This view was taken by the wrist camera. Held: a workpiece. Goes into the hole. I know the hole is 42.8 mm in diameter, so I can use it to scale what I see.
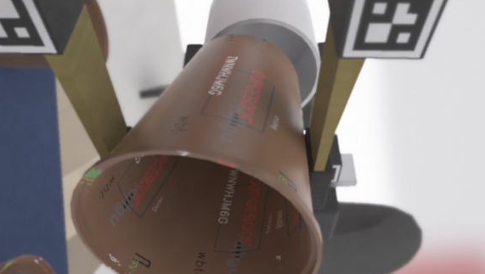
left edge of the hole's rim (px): x=203, y=74

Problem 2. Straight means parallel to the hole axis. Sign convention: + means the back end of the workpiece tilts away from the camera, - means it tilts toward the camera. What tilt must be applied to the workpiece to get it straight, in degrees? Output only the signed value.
+3

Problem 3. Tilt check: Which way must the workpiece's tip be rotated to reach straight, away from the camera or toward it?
The tip must be rotated 3° toward the camera.

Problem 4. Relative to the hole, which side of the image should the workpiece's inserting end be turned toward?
Left

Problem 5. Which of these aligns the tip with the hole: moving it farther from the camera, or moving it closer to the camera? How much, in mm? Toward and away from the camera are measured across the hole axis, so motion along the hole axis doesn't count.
closer, 0.4 mm
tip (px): x=243, y=86
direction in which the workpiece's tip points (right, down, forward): [0.13, -0.68, 0.72]
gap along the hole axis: 6.5 mm
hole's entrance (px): x=260, y=75
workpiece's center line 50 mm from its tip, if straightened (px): x=240, y=191
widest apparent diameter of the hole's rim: 113 px
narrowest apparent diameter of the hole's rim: 95 px
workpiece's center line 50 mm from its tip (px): x=214, y=182
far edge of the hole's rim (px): x=259, y=118
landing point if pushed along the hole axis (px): x=243, y=76
